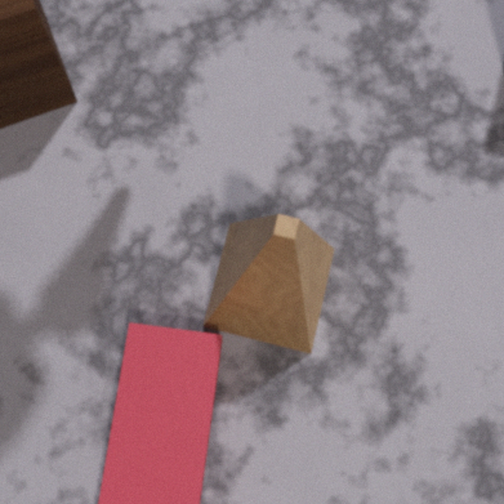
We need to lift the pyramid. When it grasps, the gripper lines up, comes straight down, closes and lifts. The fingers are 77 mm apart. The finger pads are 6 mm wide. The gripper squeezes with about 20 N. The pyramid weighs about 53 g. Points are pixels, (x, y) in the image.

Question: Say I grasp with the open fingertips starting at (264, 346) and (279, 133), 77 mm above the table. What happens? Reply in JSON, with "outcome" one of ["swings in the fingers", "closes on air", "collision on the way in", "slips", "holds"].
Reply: {"outcome": "holds"}
